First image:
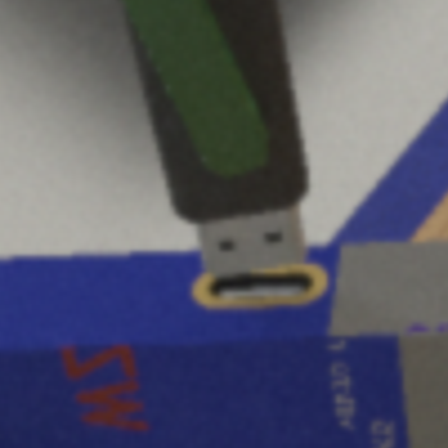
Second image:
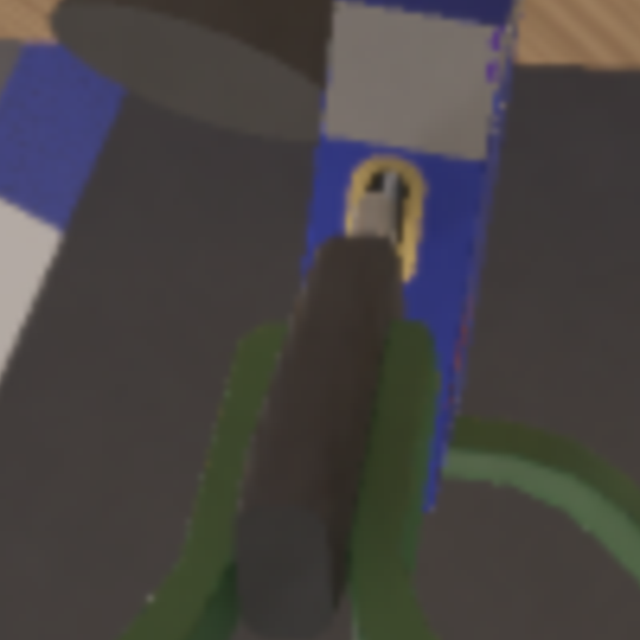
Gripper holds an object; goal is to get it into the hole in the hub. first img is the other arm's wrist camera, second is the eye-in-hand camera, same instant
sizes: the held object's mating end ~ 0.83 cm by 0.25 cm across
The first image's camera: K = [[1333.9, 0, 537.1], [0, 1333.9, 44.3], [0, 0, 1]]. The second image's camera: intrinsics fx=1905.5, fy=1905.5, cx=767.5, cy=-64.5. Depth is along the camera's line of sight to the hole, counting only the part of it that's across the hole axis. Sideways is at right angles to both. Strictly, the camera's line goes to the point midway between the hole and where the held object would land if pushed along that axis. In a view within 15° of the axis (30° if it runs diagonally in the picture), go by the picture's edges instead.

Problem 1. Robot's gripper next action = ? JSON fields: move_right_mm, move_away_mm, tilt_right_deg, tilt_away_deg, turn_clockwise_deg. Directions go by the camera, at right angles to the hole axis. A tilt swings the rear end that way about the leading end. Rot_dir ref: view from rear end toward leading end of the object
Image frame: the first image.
{"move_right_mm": 0.0, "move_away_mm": 0.1, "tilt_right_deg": 2, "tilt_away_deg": 1, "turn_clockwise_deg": 9}
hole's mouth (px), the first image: (260, 285)
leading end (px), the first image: (257, 262)
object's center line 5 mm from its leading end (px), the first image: (247, 215)
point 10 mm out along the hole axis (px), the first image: (244, 187)
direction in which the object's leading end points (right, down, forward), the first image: [0.05, 0.84, 0.54]
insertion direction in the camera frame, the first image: [0.02, 0.86, 0.51]
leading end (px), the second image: (378, 241)
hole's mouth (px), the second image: (383, 223)
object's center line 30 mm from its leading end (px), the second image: (294, 533)
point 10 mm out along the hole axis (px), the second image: (355, 299)
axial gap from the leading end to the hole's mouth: 2 mm
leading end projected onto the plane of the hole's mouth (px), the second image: (384, 223)
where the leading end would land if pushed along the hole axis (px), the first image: (261, 286)
